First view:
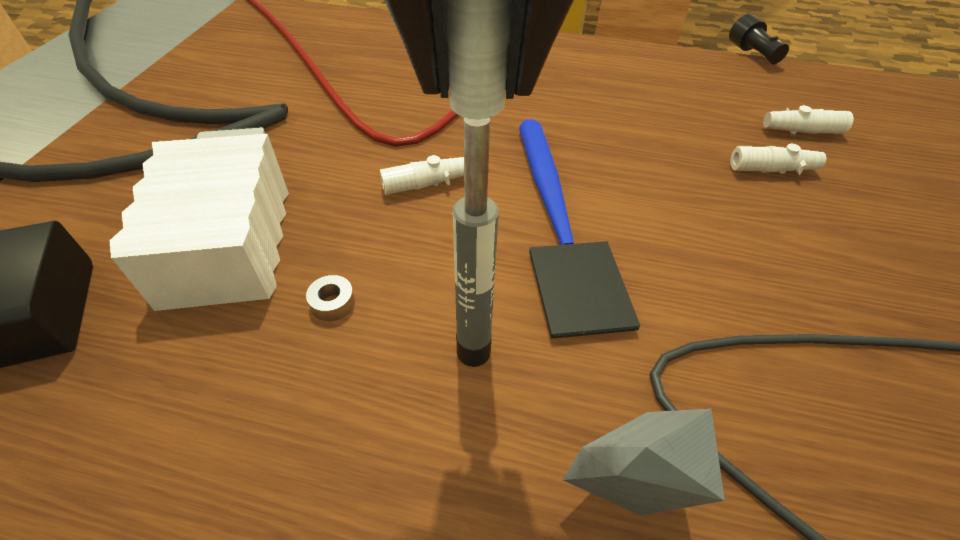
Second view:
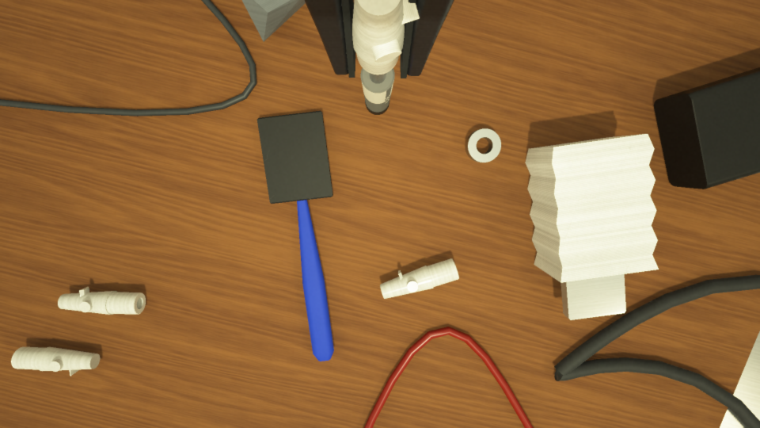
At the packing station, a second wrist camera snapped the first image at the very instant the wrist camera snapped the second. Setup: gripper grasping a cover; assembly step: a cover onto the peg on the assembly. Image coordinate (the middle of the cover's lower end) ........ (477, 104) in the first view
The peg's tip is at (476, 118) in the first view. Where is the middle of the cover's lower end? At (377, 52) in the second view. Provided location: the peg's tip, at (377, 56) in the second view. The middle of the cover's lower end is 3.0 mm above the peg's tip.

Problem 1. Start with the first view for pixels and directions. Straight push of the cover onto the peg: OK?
Yes. It's lined up and straight, so slide it straight on.
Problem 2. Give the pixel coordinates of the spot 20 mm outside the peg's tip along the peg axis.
(478, 11)
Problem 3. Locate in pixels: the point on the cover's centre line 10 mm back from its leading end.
(477, 53)
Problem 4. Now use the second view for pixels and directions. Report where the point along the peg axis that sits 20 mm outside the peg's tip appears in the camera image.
(378, 31)
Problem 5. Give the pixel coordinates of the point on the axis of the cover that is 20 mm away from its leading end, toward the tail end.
(378, 26)
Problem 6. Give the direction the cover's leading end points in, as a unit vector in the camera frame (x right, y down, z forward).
[0.00, -0.15, 0.99]
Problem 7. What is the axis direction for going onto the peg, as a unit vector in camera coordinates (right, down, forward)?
[0.00, -0.15, 0.99]
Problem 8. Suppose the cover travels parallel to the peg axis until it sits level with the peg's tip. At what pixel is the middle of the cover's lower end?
(377, 56)
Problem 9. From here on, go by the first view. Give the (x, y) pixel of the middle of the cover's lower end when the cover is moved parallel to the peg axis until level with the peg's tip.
(476, 118)
